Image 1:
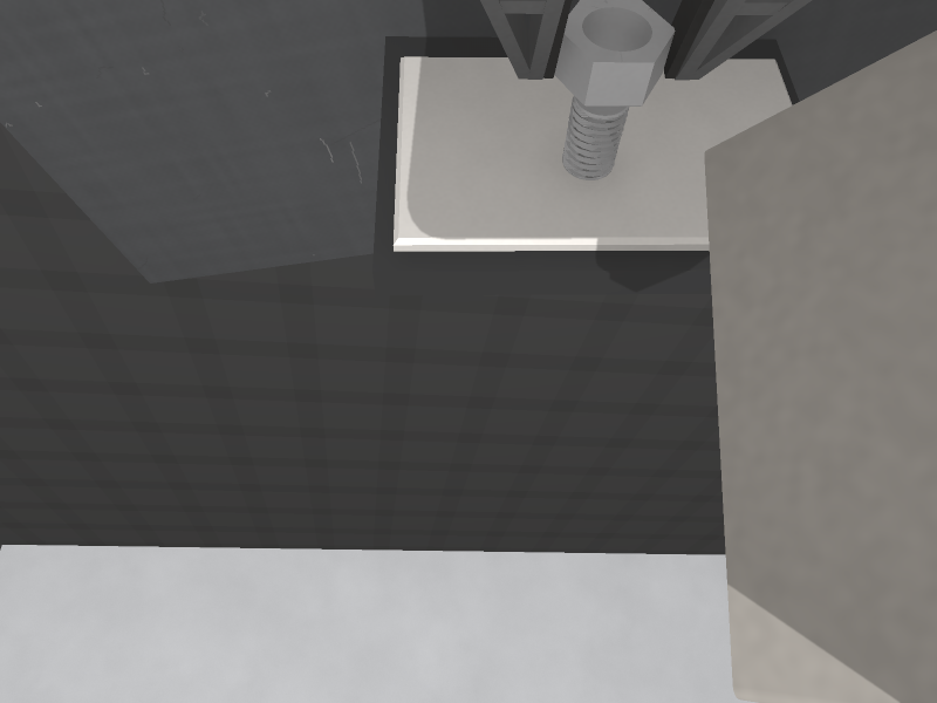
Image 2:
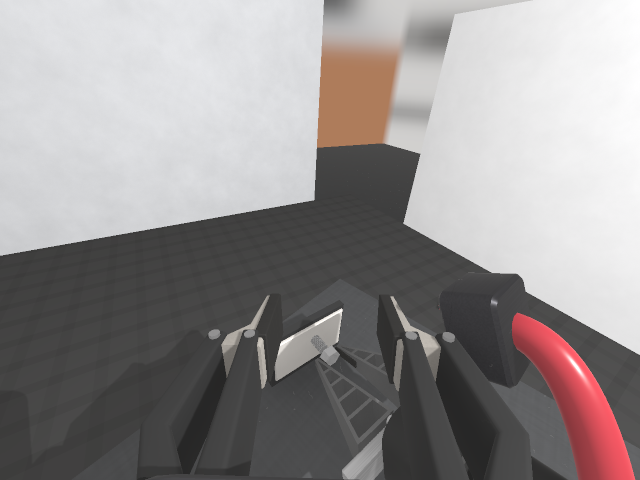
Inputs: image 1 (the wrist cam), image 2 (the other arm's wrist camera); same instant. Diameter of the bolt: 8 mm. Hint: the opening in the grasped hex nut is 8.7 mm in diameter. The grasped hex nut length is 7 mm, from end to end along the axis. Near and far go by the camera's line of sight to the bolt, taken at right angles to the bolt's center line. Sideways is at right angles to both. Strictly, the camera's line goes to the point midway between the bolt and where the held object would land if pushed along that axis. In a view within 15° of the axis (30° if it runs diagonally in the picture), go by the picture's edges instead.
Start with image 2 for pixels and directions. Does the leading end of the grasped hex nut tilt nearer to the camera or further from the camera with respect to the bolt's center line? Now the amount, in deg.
further, 0.3 degrees

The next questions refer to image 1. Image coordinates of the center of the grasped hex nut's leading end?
(606, 74)

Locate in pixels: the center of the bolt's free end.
(601, 97)

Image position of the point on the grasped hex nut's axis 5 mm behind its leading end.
(614, 41)

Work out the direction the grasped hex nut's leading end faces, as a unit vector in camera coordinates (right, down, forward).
[-0.03, 0.52, 0.86]

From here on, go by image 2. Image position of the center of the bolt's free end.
(323, 349)

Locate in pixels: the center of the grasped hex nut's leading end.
(326, 352)

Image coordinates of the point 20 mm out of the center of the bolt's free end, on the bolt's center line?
(340, 369)

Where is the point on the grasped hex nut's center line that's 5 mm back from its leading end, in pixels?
(330, 357)

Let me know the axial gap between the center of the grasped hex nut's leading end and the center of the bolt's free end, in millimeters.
3.7 mm

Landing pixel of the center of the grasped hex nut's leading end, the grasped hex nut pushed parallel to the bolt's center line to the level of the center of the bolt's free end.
(323, 349)

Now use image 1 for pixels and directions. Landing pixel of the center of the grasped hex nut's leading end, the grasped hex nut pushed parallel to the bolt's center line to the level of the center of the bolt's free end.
(601, 97)

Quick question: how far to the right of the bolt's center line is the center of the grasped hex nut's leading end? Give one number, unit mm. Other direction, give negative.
0.0
